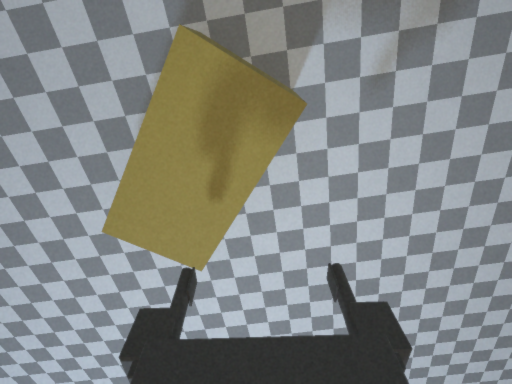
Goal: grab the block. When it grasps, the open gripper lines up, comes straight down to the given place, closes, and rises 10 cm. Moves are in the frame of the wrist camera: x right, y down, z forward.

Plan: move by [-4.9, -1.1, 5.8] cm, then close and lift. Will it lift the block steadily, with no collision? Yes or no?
No

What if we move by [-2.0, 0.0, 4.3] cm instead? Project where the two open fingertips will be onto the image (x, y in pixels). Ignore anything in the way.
[180, 254] and [279, 251]

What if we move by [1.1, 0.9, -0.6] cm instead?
[216, 297] and [352, 293]
